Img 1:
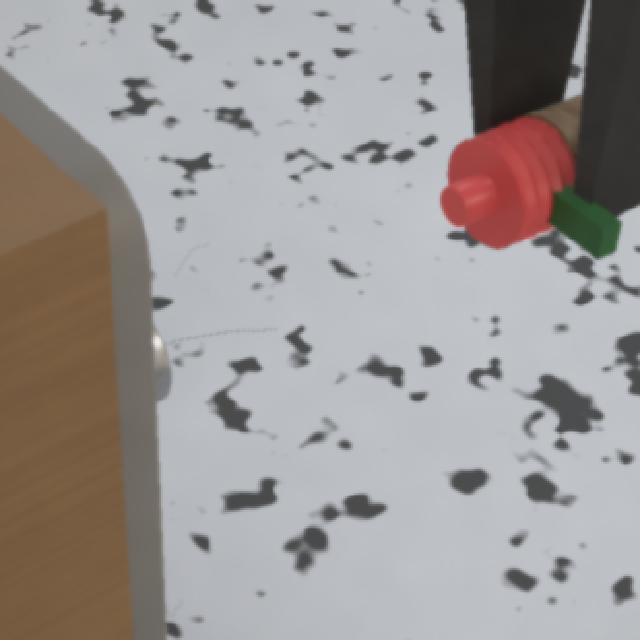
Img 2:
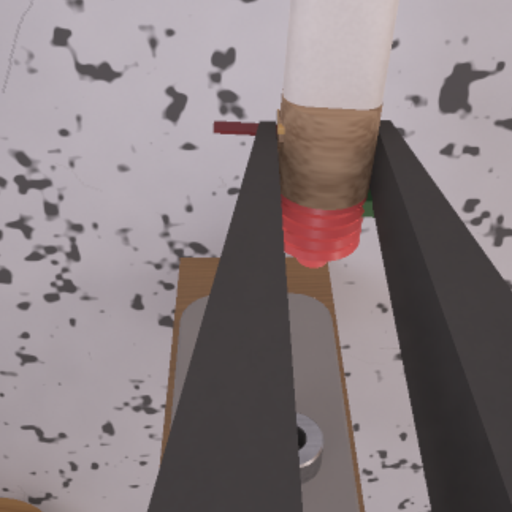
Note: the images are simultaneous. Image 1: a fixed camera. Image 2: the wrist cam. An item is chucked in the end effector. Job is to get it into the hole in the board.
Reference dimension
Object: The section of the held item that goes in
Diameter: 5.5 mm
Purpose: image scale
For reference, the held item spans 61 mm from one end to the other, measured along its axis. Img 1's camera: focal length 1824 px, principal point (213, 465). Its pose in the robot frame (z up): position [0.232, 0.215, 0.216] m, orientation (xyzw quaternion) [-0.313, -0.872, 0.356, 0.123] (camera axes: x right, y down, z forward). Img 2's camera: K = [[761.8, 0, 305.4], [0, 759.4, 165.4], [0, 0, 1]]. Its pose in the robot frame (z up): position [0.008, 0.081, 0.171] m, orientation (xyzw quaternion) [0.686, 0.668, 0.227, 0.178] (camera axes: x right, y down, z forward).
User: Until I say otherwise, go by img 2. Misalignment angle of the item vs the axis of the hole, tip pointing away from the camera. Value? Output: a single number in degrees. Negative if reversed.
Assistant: -2
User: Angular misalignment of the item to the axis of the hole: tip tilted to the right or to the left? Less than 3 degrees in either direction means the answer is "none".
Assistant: none
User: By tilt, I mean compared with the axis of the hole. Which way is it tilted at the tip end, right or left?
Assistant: left
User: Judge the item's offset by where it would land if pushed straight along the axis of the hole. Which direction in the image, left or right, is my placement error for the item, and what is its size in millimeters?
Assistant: Right, 1.7 mm
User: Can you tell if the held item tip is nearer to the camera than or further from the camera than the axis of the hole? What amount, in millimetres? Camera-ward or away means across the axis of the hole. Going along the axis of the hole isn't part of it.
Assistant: 0.5 mm further
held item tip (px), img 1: (453, 207)
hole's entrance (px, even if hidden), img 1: (140, 345)
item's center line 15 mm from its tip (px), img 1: (542, 170)
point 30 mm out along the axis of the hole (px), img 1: (339, 249)
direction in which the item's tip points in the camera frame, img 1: [-0.83, 0.37, -0.41]
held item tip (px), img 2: (312, 258)
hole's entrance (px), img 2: (290, 438)
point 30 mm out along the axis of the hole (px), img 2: (297, 332)
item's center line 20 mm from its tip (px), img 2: (324, 156)
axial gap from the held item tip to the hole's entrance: 47.3 mm
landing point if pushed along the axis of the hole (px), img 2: (298, 436)
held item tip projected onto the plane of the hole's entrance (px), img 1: (148, 355)
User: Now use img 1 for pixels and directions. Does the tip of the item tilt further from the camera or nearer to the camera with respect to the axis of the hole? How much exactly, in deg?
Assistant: 0 degrees
